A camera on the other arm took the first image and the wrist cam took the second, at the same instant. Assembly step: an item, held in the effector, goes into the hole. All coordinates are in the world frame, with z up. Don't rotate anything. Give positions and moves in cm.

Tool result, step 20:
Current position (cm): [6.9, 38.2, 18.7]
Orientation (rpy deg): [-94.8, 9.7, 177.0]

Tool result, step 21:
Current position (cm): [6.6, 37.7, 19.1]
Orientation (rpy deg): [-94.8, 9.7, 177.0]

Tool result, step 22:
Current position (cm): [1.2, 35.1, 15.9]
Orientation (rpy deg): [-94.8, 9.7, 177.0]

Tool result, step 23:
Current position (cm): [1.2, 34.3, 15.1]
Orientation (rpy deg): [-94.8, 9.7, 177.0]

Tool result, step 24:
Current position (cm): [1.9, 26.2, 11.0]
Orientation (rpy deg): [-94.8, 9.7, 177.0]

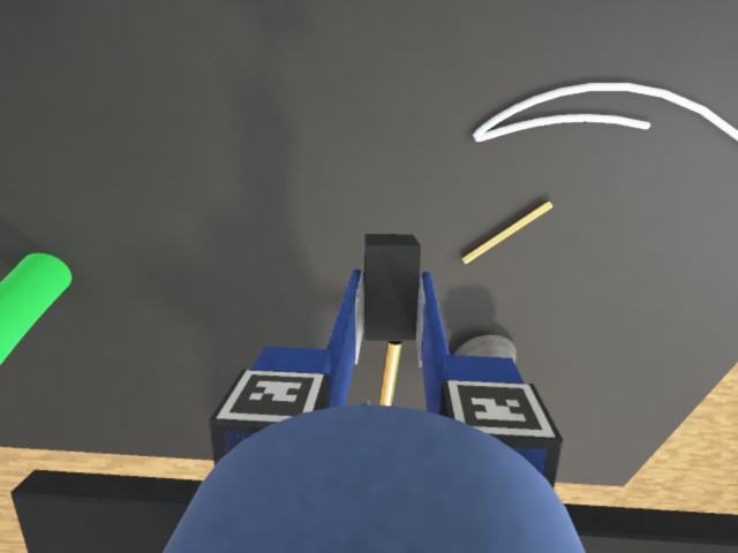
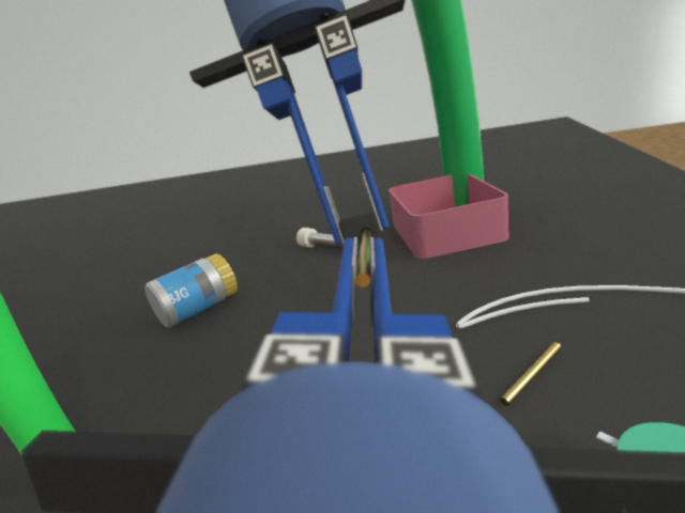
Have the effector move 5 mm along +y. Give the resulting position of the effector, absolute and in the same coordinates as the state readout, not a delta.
[1.9, 26.7, 11.0]
